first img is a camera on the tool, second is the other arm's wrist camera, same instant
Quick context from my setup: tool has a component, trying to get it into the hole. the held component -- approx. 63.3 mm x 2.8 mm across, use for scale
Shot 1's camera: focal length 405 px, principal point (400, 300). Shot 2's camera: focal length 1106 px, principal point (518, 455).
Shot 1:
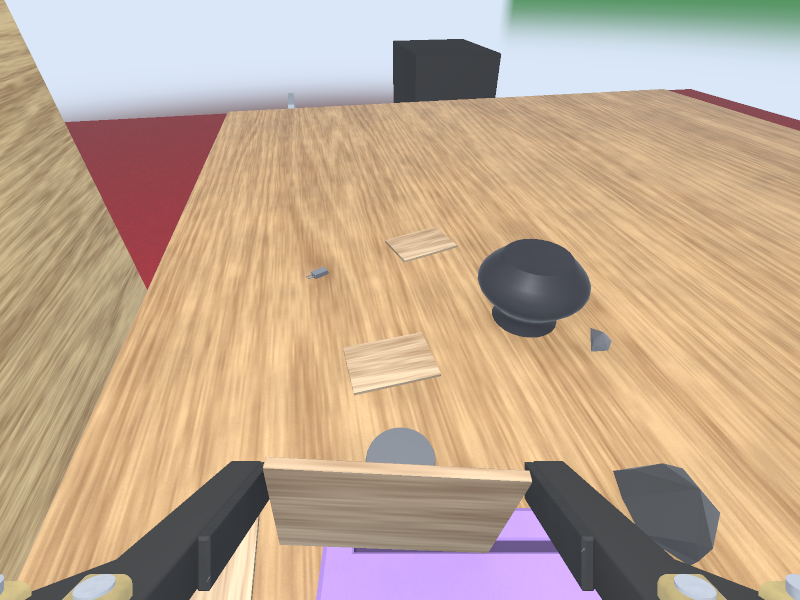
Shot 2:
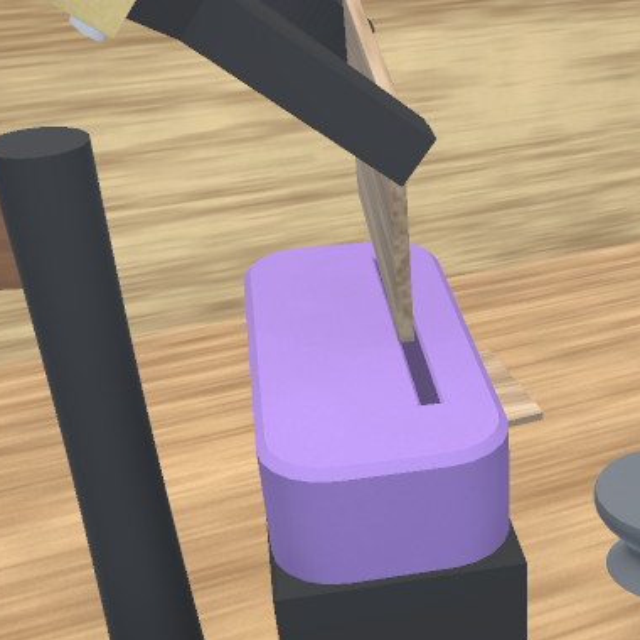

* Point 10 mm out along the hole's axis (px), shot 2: (400, 272)
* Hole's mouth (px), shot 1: (456, 545)
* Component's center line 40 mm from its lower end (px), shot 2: (370, 69)
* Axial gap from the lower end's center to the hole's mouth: 3.3 mm
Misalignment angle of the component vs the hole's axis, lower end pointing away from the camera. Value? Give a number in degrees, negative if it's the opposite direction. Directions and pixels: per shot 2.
+6
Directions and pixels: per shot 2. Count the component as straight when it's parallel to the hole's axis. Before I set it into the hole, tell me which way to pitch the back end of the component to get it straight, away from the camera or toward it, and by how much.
Away from the camera by 6°
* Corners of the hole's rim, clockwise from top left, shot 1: (354, 539), (557, 539), (560, 551), (353, 551)
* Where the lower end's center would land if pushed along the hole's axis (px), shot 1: (385, 548)
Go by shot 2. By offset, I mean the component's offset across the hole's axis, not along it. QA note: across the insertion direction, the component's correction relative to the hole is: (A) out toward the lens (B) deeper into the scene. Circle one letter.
A
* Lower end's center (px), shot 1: (385, 544)
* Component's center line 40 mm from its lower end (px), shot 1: (398, 479)
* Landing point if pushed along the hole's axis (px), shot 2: (384, 274)
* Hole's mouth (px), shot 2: (403, 320)
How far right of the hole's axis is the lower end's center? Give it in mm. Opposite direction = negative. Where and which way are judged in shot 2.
-3.2
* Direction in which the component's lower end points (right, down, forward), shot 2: [-0.02, 0.77, 0.63]
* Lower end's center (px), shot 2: (383, 260)
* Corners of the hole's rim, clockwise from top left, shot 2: (374, 256), (389, 255), (441, 401), (421, 403)
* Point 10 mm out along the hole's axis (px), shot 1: (459, 532)
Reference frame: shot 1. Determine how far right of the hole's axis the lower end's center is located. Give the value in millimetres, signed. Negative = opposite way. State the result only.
-21.7
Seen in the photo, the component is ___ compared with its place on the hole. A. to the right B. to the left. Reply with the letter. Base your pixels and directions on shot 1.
B
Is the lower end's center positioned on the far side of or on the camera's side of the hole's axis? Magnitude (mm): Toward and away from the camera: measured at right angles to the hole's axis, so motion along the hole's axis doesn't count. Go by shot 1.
Camera's side, 3.7 mm
